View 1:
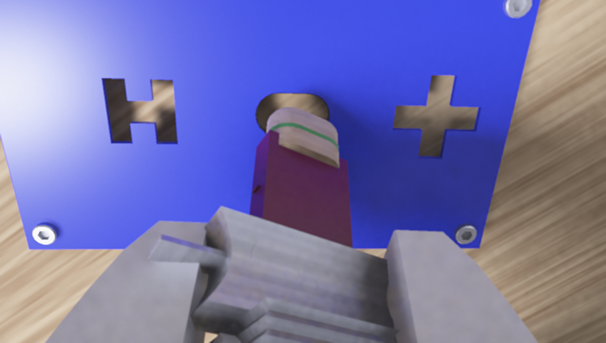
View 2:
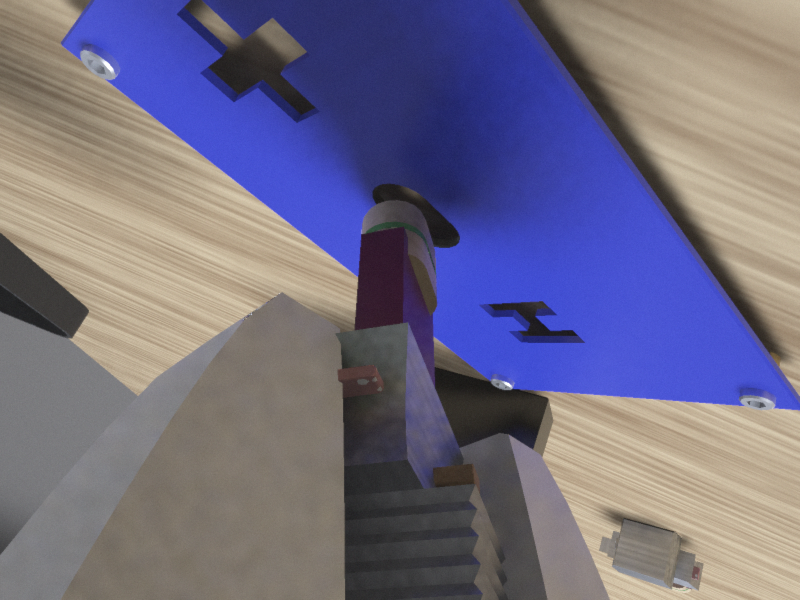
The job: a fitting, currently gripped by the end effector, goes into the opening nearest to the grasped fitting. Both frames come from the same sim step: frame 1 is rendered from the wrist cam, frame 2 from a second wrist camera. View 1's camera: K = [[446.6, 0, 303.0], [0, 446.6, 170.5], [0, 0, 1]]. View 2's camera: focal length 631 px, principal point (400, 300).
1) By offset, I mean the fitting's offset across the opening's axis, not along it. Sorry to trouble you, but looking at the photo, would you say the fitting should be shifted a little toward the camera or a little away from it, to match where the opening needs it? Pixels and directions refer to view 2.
away

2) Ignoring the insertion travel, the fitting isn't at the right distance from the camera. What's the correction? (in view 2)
Move it farther from the camera.

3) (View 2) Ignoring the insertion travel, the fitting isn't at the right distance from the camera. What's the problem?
It's too close to the camera.

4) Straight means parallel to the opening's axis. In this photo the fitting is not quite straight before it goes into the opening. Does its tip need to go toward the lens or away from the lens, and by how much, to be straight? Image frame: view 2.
Toward the lens, 20°

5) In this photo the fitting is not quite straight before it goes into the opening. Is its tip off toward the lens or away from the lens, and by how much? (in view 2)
Away from the lens, 20°

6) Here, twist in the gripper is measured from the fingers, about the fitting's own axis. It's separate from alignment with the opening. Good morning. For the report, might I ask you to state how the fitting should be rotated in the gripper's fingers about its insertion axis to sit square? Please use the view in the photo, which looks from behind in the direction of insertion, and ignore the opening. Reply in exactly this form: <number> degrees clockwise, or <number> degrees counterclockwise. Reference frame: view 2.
27 degrees counterclockwise

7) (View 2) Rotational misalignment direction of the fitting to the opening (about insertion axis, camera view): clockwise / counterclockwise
clockwise

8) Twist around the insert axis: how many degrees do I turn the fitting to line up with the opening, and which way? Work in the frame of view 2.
27°, counterclockwise

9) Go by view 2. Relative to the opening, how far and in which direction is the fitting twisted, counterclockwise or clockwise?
It's twisted 27° clockwise.

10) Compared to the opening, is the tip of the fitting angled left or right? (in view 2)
Left.

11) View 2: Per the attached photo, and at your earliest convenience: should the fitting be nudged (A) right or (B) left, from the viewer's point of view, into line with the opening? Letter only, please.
A
